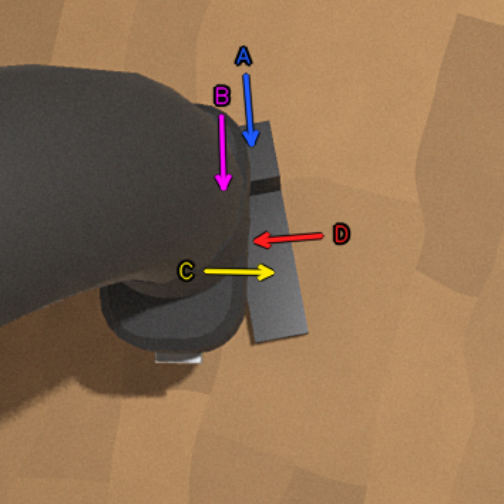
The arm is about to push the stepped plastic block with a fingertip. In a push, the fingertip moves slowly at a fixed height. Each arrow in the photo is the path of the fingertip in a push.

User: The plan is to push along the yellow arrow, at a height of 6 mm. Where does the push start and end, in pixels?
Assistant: From (206, 271) to (271, 272)

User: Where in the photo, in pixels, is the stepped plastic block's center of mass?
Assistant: (258, 209)

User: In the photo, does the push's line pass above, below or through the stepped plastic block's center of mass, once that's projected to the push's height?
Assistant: Below it

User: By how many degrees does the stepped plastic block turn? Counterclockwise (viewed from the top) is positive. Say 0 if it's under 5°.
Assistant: 22
